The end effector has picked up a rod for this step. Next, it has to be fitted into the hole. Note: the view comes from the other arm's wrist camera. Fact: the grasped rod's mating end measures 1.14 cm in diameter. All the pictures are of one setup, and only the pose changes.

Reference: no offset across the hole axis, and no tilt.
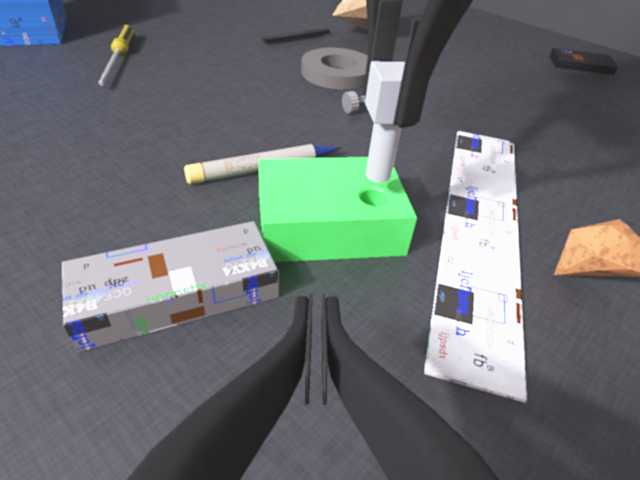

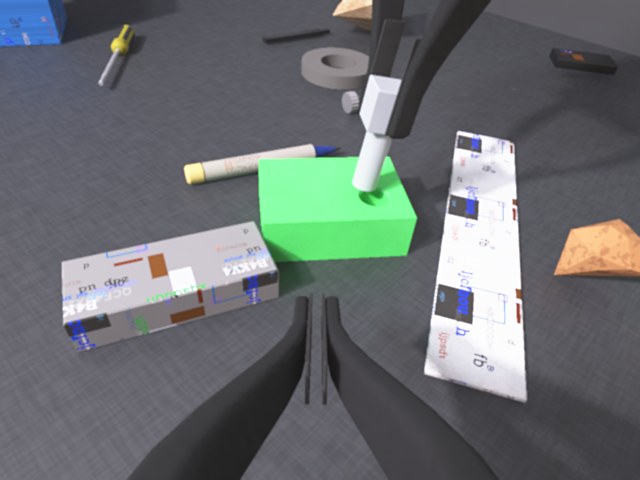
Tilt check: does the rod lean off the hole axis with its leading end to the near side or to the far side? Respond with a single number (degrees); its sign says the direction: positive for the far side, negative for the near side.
-5
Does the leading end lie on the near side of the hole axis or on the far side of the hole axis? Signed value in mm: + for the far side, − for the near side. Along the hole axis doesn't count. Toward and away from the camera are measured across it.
3
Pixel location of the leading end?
(364, 184)
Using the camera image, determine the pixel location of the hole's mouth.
(374, 196)

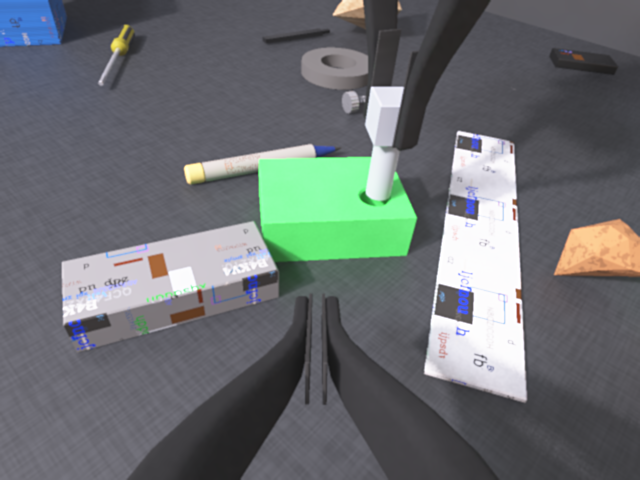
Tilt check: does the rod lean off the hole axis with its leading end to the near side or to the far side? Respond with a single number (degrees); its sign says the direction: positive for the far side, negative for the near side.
0
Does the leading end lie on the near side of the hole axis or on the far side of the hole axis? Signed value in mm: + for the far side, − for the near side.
1
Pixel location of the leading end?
(378, 192)
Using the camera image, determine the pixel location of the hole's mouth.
(374, 196)

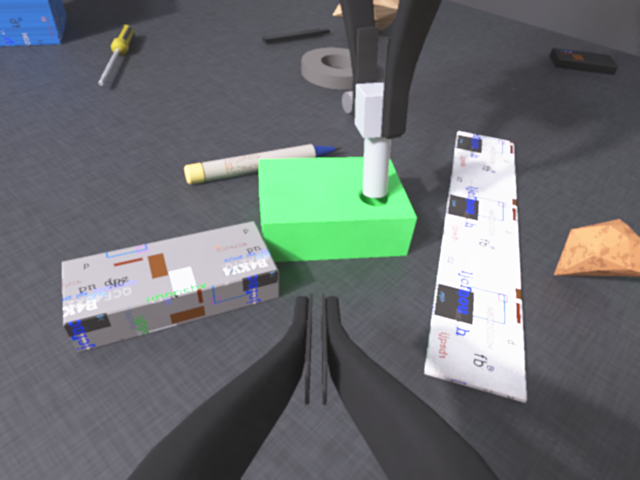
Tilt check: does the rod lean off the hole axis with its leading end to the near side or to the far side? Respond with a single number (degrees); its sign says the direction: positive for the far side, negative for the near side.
-8
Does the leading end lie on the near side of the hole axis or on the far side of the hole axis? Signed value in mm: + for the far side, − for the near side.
2
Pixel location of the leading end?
(375, 191)
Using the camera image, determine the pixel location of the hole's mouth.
(374, 196)

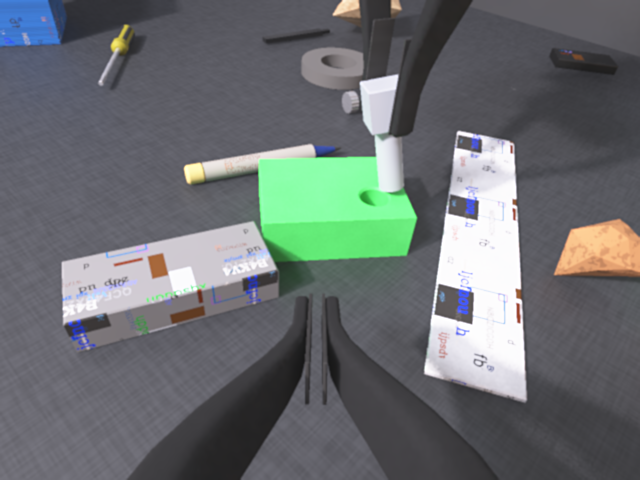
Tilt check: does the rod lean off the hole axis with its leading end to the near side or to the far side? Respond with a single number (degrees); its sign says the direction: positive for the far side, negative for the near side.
-5
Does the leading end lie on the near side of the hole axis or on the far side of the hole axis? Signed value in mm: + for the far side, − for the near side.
5
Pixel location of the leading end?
(391, 185)
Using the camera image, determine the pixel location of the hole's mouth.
(374, 196)
